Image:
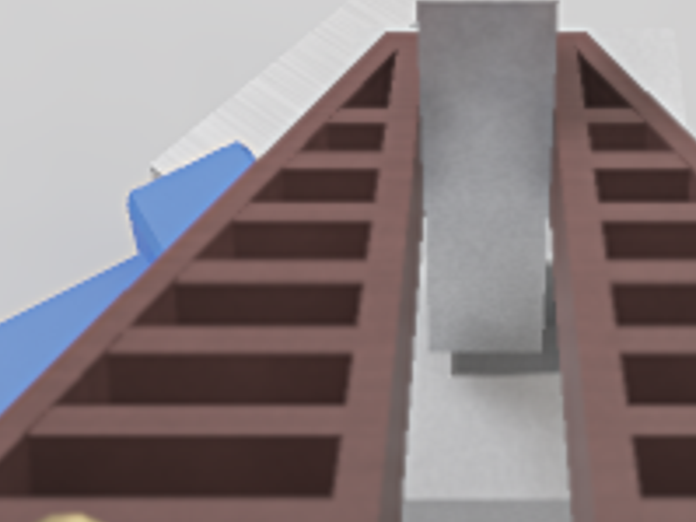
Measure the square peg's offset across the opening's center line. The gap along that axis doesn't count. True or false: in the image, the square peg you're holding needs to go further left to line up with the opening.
False
